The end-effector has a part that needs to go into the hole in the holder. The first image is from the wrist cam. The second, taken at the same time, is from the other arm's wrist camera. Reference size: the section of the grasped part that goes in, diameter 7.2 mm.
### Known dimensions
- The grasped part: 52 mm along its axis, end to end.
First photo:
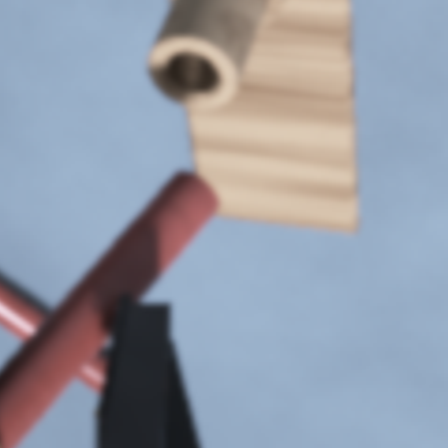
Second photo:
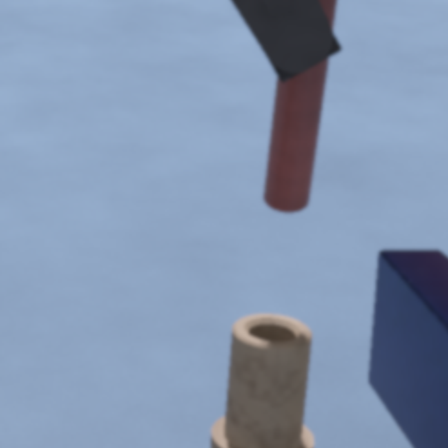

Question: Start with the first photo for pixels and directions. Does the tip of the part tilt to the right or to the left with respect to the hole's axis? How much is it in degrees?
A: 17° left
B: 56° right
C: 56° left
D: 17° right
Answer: D

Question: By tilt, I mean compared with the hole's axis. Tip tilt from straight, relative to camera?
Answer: 6° toward the camera.

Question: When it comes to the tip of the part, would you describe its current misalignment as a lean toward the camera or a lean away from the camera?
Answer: Toward
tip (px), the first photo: (195, 192)
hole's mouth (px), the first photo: (191, 76)
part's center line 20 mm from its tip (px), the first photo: (102, 299)
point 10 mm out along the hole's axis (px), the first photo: (170, 127)
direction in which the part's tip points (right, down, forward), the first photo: [0.54, -0.66, 0.52]
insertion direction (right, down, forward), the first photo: [0.25, -0.75, 0.61]
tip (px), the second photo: (286, 198)
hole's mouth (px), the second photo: (272, 329)
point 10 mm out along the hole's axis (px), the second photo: (277, 271)
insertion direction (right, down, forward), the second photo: [-0.01, 0.93, 0.37]
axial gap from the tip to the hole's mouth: 20 mm
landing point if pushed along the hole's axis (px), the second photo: (275, 314)
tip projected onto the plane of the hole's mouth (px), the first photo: (234, 86)

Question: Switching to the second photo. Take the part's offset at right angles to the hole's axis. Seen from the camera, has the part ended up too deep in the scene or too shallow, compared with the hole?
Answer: Too deep
